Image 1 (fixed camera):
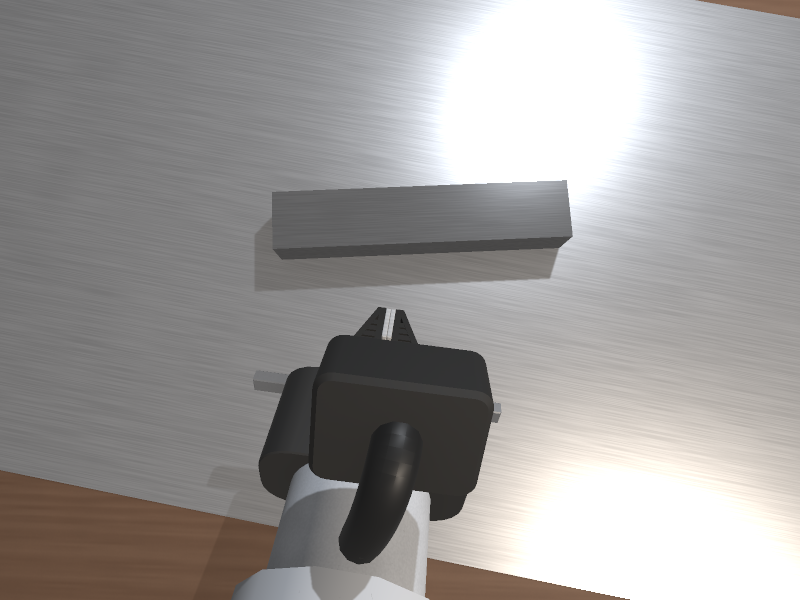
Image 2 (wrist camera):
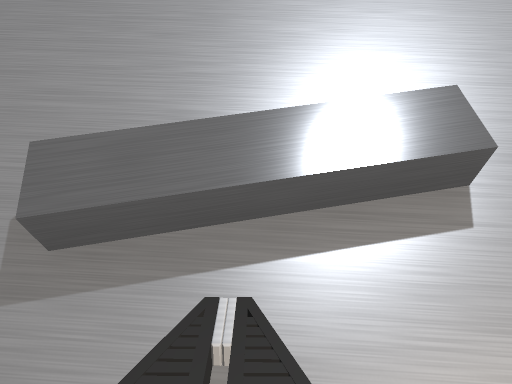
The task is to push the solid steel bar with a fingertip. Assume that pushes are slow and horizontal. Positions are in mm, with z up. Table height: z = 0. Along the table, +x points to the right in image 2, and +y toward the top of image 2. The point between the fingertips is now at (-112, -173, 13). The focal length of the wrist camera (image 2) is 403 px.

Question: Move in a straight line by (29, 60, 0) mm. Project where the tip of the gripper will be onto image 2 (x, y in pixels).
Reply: (309, 150)

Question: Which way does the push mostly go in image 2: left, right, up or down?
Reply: up

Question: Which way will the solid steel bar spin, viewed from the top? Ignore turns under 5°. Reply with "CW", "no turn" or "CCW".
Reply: CCW
